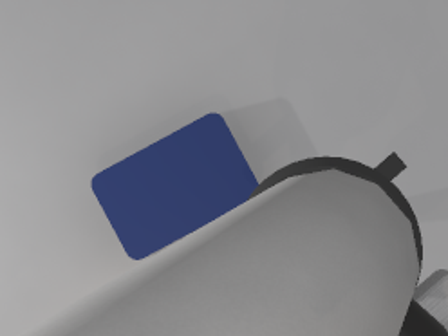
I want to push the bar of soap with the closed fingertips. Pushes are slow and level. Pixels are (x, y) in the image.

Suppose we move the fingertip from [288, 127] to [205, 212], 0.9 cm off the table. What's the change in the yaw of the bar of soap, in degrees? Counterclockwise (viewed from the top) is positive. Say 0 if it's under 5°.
-25
